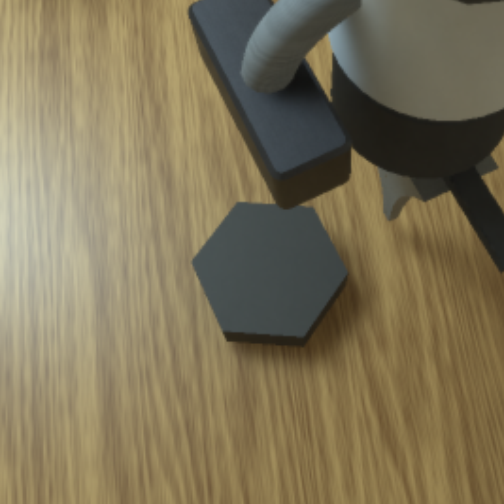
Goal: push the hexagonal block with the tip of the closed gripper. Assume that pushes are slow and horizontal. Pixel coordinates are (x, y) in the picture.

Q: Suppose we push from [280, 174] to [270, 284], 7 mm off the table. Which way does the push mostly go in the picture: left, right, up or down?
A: down

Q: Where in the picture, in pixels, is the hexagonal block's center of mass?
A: [270, 273]

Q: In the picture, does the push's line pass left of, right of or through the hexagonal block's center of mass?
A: Through it

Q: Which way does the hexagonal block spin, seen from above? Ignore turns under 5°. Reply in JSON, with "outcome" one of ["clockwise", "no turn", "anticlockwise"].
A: {"outcome": "no turn"}
